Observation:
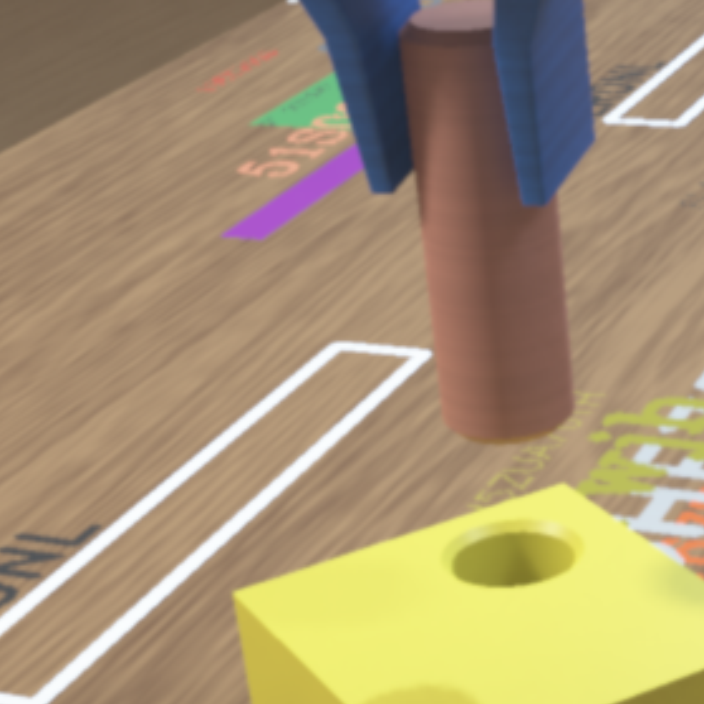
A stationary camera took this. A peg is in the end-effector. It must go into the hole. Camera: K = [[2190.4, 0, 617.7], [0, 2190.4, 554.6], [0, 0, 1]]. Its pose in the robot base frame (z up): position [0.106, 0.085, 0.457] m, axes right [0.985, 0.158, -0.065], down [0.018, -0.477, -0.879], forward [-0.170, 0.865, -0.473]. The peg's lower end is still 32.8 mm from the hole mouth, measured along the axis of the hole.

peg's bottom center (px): (509, 421)
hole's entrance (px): (512, 552)
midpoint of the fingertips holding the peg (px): (483, 165)
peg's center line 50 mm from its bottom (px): (481, 133)
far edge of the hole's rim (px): (509, 523)
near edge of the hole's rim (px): (515, 582)
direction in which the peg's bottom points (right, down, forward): [0.07, 0.88, 0.47]
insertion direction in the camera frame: [0.07, 0.88, 0.47]
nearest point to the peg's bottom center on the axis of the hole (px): (495, 386)
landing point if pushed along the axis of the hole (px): (526, 590)
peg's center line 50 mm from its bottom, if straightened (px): (481, 133)
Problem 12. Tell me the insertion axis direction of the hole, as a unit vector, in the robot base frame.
[0.00, 0.00, -1.00]
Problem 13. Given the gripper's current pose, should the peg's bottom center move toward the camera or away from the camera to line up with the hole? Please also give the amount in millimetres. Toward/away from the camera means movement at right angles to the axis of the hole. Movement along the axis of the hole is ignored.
away, 14.9 mm
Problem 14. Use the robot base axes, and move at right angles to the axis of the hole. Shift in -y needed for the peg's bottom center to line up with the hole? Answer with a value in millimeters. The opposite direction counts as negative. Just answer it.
-14.0
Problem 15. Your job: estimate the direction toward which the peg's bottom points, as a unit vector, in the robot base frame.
[0.00, 0.00, -1.00]
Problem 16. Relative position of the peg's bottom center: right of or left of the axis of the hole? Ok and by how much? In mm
right, 1.8 mm
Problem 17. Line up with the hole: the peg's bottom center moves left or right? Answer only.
left
